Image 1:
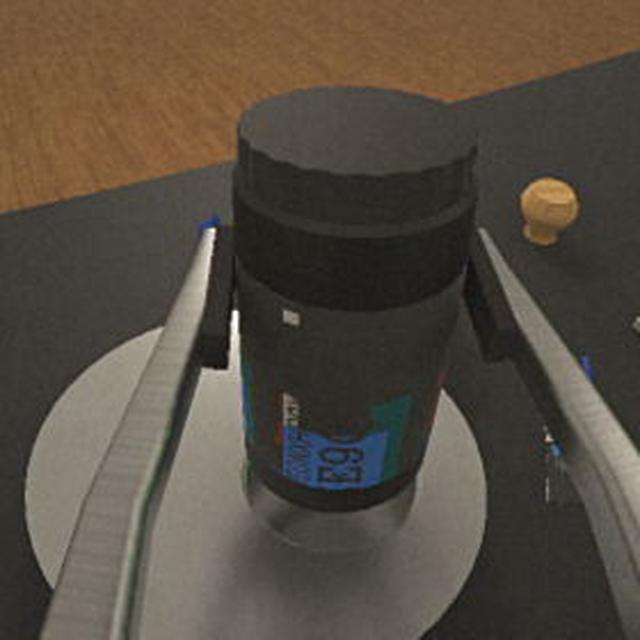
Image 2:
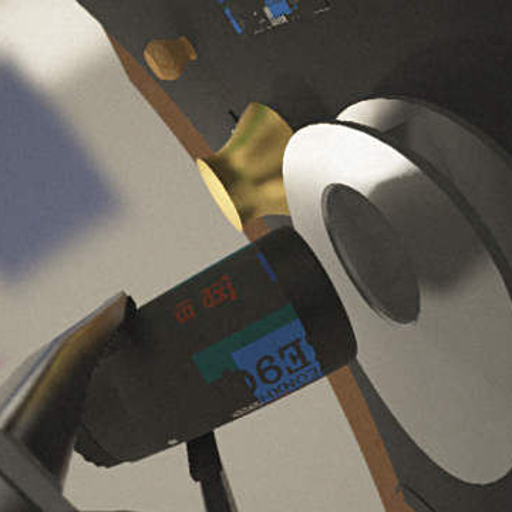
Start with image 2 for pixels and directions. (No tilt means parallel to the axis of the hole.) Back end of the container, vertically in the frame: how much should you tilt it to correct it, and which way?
2°, down

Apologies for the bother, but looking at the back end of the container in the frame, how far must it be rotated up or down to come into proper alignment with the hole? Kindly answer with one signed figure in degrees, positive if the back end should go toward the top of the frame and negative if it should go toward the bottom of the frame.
-2°

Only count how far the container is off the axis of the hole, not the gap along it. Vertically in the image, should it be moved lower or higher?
Higher

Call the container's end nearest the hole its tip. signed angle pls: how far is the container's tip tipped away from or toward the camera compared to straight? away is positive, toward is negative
-7°

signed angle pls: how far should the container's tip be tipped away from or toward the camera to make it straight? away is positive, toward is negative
+7°
